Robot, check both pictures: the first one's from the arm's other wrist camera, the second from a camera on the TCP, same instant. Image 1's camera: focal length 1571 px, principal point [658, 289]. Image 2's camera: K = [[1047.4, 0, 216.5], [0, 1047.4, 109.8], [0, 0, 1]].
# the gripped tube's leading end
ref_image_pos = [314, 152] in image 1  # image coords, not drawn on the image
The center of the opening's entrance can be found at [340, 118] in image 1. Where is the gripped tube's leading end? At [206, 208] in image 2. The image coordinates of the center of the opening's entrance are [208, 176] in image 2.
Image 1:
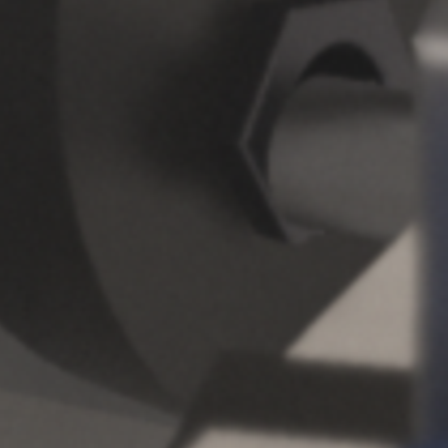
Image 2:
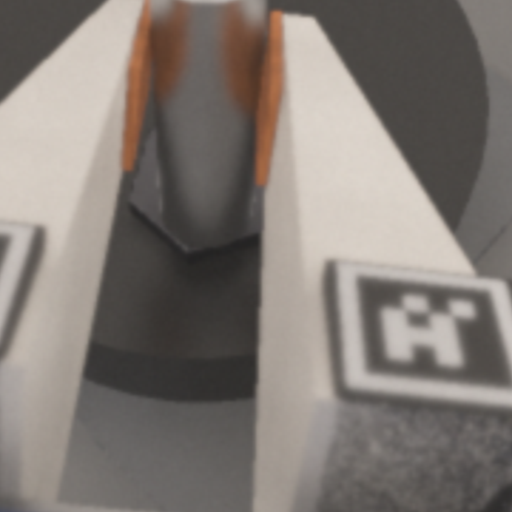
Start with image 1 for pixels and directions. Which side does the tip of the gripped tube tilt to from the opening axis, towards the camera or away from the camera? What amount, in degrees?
towards, 8 deg

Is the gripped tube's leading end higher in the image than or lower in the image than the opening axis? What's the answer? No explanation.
lower

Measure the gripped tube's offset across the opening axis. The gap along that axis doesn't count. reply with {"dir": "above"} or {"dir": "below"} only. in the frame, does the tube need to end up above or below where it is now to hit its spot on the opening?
{"dir": "above"}

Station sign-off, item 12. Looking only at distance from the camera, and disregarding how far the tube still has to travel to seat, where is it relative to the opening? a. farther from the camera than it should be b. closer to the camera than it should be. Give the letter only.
b

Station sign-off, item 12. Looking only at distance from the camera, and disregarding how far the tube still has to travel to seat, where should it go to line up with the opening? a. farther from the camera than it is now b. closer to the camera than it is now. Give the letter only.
a
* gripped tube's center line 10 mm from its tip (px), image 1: [388, 166]
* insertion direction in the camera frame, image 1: [-0.86, -0.25, 0.45]
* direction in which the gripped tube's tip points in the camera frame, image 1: [-0.92, -0.19, 0.33]
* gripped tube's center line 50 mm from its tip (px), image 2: [208, 26]
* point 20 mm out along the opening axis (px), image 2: [206, 126]
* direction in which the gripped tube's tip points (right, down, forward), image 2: [-0.01, 0.64, 0.77]
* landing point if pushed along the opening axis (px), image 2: [206, 215]
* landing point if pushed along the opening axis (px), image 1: [292, 146]

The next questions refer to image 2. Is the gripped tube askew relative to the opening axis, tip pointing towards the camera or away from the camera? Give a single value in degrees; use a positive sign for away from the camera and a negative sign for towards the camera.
-8

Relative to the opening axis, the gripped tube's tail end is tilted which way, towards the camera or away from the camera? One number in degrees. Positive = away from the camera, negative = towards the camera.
8

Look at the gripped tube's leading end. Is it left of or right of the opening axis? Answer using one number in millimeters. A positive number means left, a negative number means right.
0.6

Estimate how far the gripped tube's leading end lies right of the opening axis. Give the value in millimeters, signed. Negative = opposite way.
-0.6

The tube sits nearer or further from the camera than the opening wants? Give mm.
Nearer, 8.5 mm.
